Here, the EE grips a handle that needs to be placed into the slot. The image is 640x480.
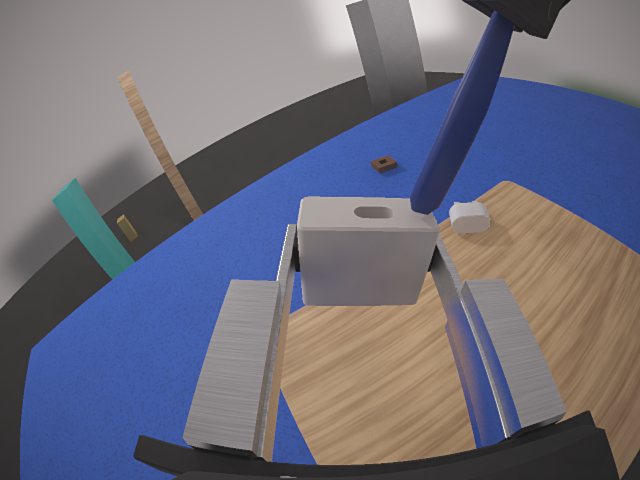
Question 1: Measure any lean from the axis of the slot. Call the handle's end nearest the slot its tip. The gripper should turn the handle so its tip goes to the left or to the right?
So the tip goes to the right.
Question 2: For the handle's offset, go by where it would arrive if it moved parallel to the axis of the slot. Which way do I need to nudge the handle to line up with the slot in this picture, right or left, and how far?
Left, 14.8 mm
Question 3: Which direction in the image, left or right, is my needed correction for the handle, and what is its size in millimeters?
Left, 14.8 mm
